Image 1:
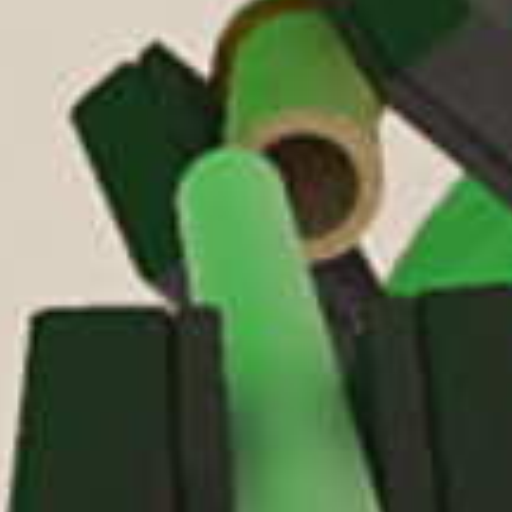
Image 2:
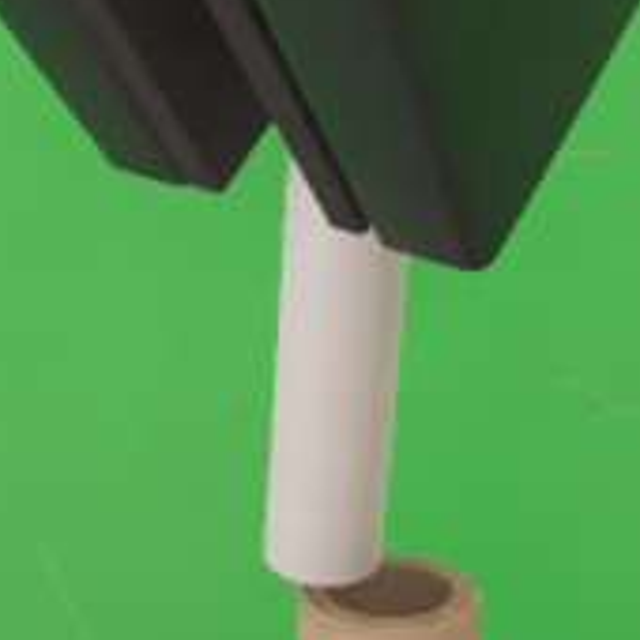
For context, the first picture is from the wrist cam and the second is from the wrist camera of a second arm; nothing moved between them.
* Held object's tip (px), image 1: [230, 198]
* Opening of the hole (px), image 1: [302, 186]
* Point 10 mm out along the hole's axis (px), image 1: [303, 247]
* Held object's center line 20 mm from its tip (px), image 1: [264, 345]
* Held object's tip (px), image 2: [321, 556]
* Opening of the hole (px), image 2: [389, 589]
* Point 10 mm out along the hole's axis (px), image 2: [392, 411]
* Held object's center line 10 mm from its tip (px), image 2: [335, 387]
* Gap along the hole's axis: 0.9 mm
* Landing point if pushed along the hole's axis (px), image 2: [321, 571]
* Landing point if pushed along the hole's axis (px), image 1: [231, 192]
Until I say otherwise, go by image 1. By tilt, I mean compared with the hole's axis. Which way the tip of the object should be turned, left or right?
It should be turned to the right.
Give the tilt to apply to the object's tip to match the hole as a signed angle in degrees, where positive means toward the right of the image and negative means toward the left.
+7°
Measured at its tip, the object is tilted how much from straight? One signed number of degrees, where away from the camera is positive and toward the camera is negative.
-2°
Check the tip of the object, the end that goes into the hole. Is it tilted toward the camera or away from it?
Toward the camera
